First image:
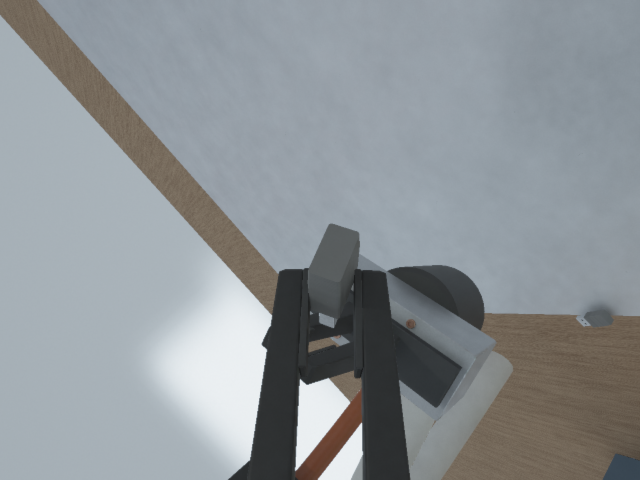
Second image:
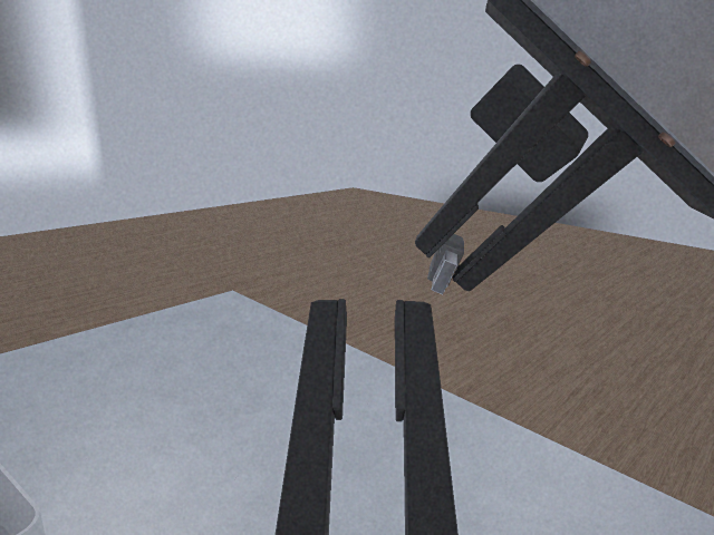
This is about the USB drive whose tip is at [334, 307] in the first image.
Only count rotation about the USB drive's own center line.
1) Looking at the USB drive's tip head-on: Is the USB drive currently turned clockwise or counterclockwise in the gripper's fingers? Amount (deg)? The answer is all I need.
Counterclockwise, 20 degrees
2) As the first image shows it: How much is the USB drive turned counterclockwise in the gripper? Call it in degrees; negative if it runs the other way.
-20
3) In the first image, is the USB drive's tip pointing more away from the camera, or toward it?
Away
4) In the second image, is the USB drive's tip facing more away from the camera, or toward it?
Toward
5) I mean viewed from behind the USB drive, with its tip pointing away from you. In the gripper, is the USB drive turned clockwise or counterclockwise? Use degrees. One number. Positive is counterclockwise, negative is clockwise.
-20
